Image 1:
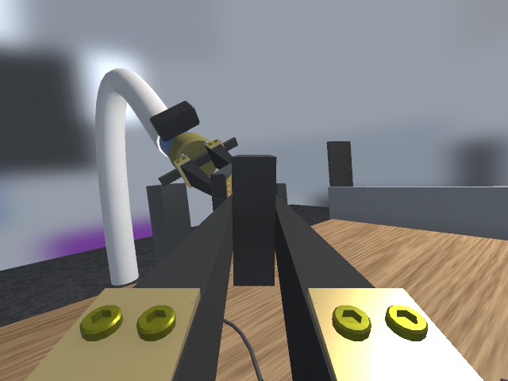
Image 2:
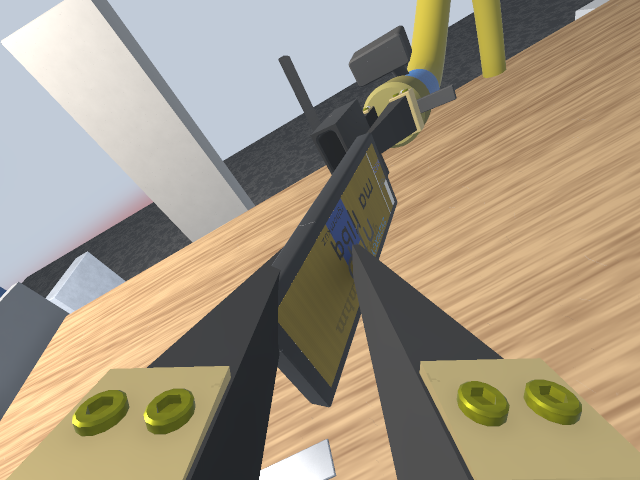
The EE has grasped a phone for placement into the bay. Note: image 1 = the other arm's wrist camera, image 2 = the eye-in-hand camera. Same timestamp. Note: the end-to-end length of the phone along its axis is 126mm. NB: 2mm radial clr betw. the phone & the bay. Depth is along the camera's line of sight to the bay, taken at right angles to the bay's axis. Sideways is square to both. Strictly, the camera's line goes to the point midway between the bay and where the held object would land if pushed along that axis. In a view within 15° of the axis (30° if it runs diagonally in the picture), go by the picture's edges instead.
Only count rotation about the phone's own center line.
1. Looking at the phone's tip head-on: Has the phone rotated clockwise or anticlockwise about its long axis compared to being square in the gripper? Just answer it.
Clockwise
